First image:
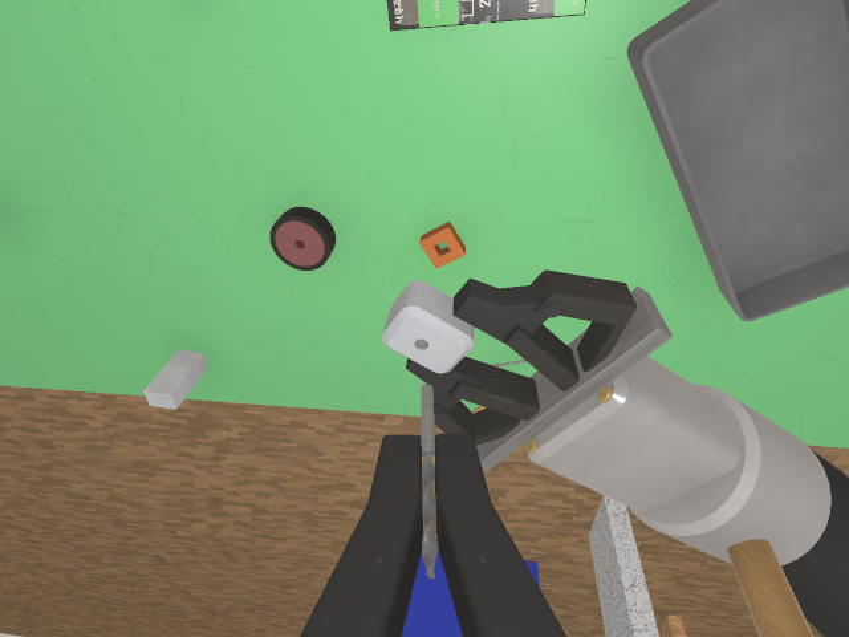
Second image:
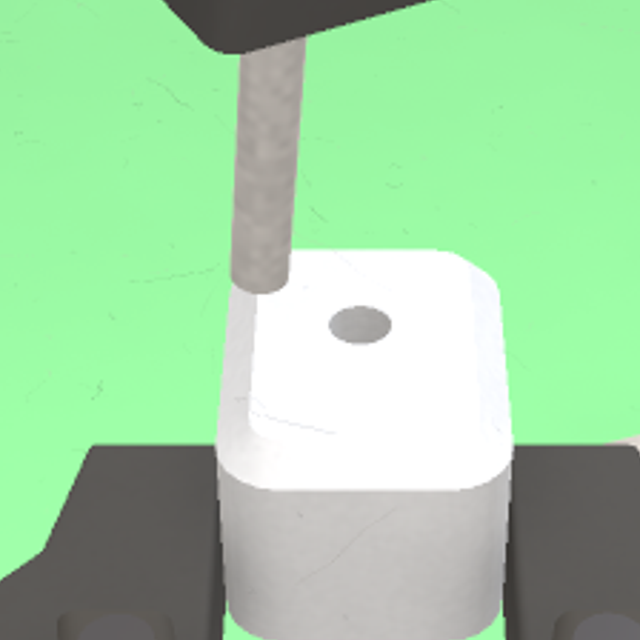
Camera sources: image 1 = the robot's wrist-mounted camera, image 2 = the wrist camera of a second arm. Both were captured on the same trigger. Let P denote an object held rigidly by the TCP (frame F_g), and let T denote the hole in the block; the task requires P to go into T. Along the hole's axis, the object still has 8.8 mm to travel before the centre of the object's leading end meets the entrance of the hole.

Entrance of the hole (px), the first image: [421, 344]
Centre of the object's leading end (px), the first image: [427, 387]
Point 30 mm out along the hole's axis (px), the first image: [407, 424]
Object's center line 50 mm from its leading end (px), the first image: [430, 562]
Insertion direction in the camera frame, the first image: [0.11, -0.61, 0.79]
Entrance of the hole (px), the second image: [360, 324]
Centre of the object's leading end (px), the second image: [259, 279]
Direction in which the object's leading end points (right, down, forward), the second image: [-0.10, 0.69, 0.71]
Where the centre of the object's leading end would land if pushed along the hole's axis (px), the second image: [264, 390]
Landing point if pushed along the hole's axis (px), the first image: [429, 366]

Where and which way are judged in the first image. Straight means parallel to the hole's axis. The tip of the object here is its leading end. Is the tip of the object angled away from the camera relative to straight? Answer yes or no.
yes

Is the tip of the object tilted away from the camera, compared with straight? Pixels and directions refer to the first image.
Yes

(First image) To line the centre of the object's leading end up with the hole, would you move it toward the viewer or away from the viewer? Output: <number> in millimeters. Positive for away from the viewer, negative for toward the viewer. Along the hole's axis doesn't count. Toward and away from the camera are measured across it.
-8.6

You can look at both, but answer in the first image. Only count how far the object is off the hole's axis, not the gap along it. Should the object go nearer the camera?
Yes

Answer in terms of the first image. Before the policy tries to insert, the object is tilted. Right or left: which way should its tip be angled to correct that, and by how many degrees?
Right, 6.6 degrees

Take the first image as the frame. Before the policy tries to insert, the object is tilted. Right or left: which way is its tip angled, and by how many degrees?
Left, 6.6 degrees

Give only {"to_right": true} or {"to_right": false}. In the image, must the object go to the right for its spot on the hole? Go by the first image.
{"to_right": false}

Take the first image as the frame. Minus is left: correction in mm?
-3.6 mm

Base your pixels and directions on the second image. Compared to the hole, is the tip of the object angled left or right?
Left.

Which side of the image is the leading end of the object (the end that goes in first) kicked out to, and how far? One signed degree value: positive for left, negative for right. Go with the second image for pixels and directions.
4.7°
